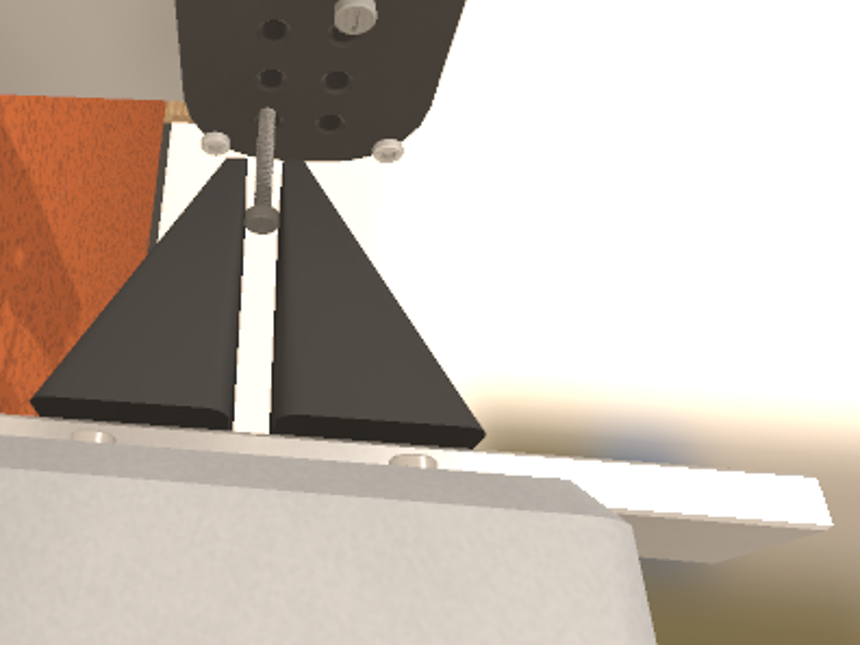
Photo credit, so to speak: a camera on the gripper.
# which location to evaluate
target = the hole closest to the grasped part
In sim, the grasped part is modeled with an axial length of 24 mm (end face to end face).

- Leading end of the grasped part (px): (267, 112)
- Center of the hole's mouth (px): (269, 122)
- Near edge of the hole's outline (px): (269, 114)
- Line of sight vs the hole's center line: 50.2°
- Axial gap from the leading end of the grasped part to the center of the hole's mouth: 0 mm
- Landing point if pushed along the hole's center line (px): (267, 112)
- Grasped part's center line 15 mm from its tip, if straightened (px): (263, 181)

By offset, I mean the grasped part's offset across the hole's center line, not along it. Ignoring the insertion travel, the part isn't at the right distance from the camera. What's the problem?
It's too close to the camera.

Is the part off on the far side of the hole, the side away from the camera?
No
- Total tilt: 0.0°
